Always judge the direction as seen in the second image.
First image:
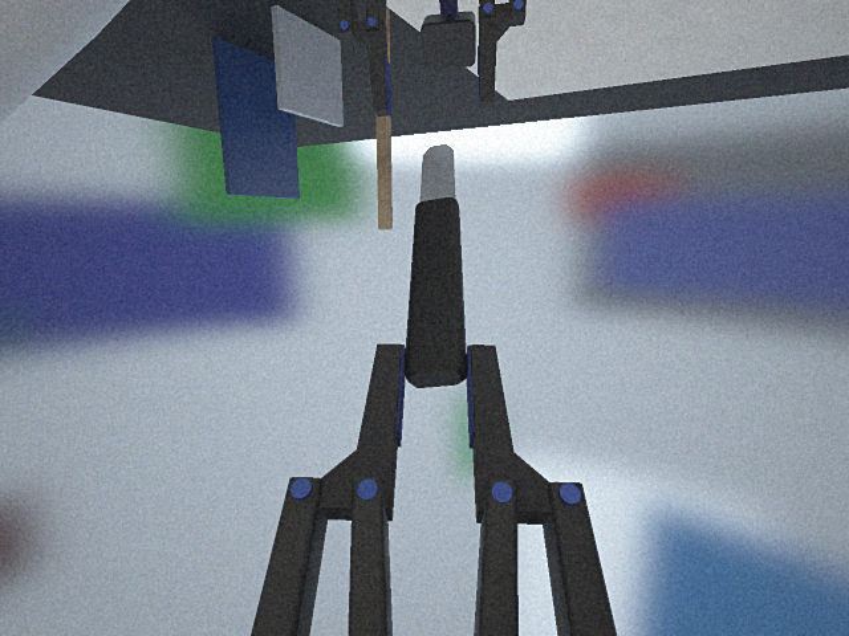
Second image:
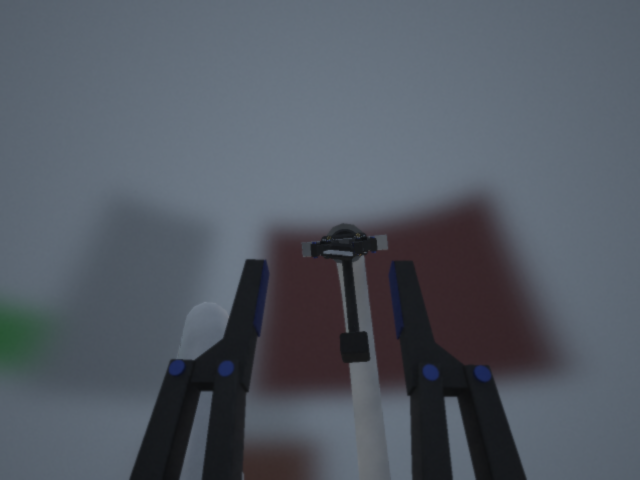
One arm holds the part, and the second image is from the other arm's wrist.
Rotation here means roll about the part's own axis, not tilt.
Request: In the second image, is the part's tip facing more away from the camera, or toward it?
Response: Toward

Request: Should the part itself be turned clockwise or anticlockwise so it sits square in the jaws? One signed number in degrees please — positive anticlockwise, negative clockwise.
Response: 10
